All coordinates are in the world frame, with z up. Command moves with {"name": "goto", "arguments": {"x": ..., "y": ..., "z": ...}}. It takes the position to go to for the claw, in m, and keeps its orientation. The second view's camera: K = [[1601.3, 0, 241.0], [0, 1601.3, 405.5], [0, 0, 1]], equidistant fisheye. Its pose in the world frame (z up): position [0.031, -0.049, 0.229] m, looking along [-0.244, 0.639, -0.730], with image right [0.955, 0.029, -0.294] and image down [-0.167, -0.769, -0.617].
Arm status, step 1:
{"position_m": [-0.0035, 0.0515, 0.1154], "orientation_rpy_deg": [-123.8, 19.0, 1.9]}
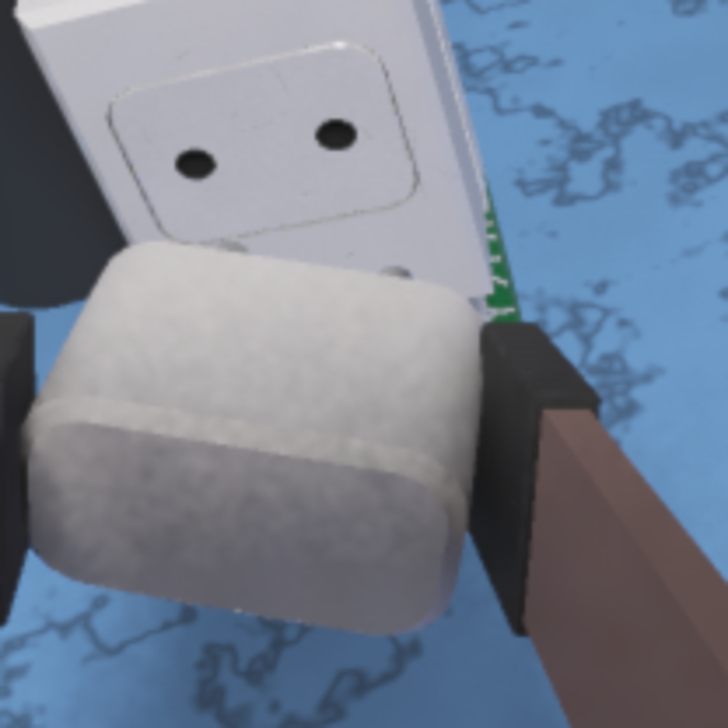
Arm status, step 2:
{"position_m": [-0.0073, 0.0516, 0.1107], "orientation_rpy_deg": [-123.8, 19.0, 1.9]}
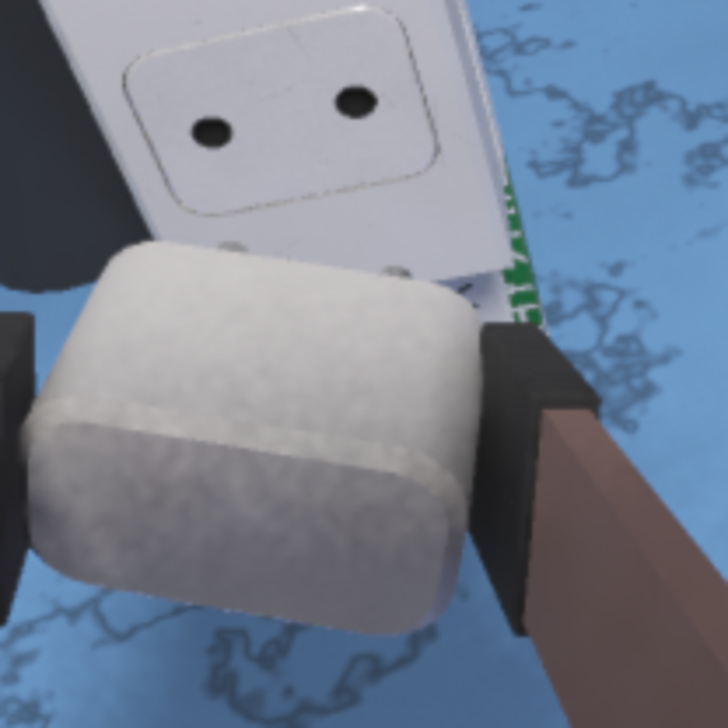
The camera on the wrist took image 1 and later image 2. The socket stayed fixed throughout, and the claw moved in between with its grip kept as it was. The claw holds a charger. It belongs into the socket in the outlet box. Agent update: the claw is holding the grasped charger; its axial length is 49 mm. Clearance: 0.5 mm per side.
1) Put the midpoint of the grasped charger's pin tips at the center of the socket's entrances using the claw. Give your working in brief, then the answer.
Now at [-0.0073, 0.0516, 0.1107]
Move by [-0.0036, 0.0267, 0.0012]
x: -0.0073 - 0.0036 = -0.0109
y: 0.0516 + 0.0267 = 0.0783
z: 0.1107 + 0.0012 = 0.1119
Answer: {"name": "goto", "arguments": {"x": -0.0109, "y": 0.0783, "z": 0.1119}}
